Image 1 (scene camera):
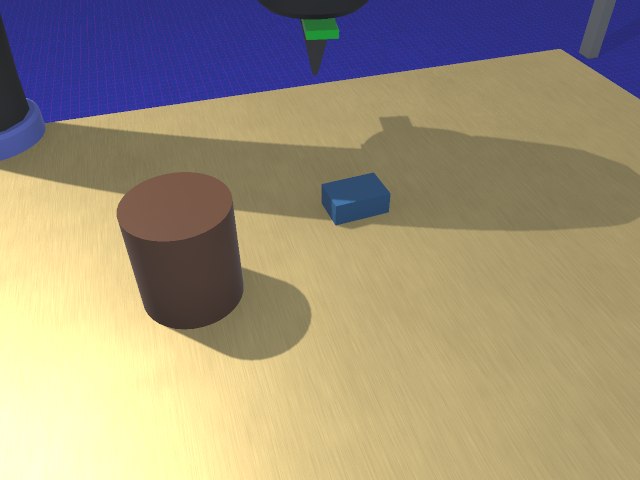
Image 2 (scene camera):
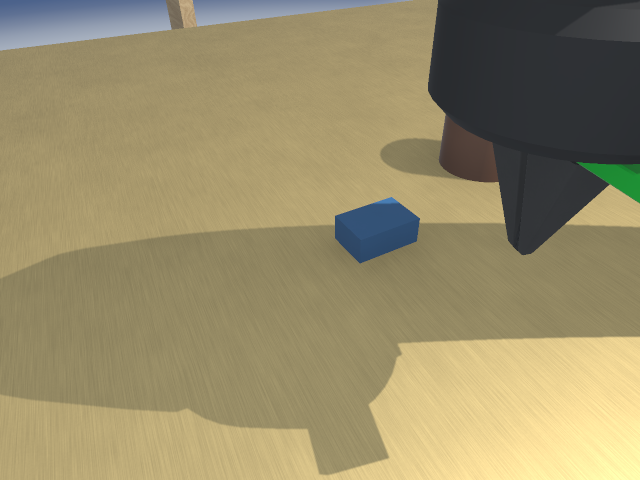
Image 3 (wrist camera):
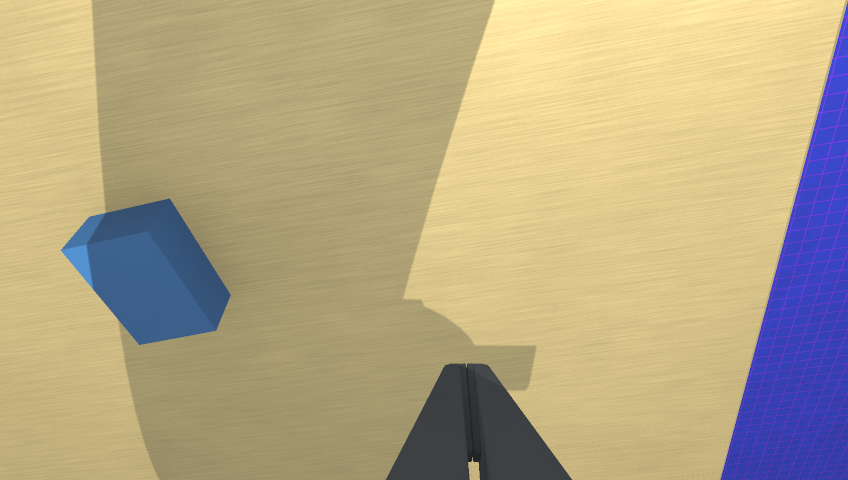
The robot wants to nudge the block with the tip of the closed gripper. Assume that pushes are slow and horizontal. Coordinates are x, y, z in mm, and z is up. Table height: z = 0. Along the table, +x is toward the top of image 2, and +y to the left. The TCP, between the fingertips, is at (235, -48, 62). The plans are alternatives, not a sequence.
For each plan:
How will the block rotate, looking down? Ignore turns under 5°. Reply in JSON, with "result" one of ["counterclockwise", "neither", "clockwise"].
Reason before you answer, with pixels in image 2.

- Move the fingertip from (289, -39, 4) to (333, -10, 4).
Center of mass: (376, 228)
Path: (444, 270) to (382, 225)
Looking along the push, its line passes 9 mm right of the center of mass.
Pushing on the right turns it counterclockwise.
Answer: {"result": "counterclockwise"}

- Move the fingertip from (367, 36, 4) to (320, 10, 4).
Center of mass: (376, 228)
Path: (311, 198) to (352, 238)
Looking along the push, its line passes 14 mm right of the center of mass.
Pushing on the right turns it counterclockwise.
Answer: {"result": "counterclockwise"}

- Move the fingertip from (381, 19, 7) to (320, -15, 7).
Center of mass: (376, 228)
Path: (334, 184) to (393, 234)
Looking along the push, its line passes 7 mm left of the center of mass.
Pushing on the left turns it clockwise.
Answer: {"result": "clockwise"}

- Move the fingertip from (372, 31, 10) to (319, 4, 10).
Center of mass: (376, 228)
Path: (317, 186) to (362, 231)
Looking along the push, its line passes 10 mm right of the center of mass.
Pushing on the right turns it counterclockwise.
Answer: {"result": "counterclockwise"}

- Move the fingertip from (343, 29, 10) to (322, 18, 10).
Center of mass: (376, 228)
Path: (321, 210) to (340, 228)
Looking along the push, its line passes 20 mm right of the center of mass.
Pushing on the right turns it counterclockwise.
Answer: {"result": "counterclockwise"}
